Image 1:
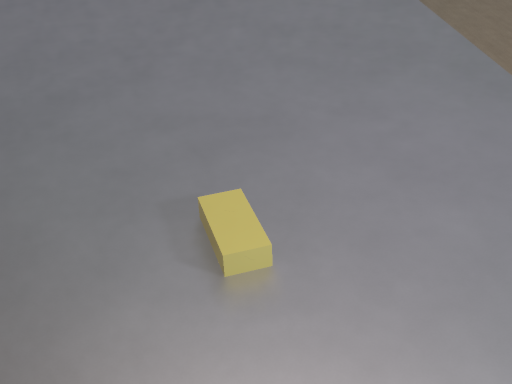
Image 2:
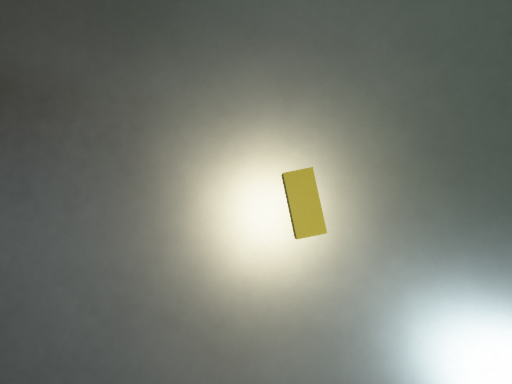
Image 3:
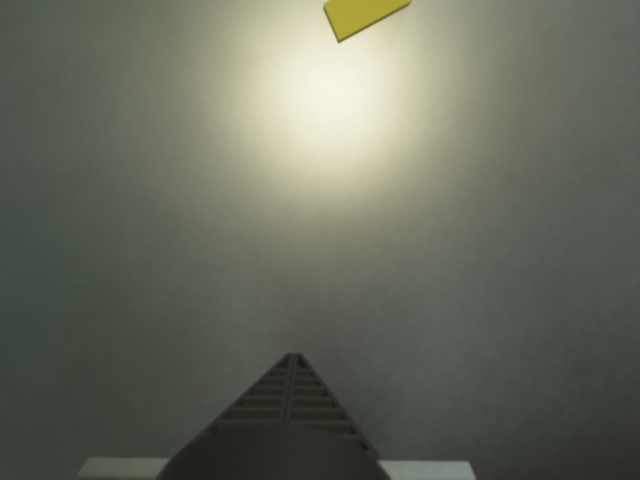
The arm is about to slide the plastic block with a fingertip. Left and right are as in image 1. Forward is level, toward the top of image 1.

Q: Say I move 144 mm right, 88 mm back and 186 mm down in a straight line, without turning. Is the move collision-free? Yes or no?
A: Yes
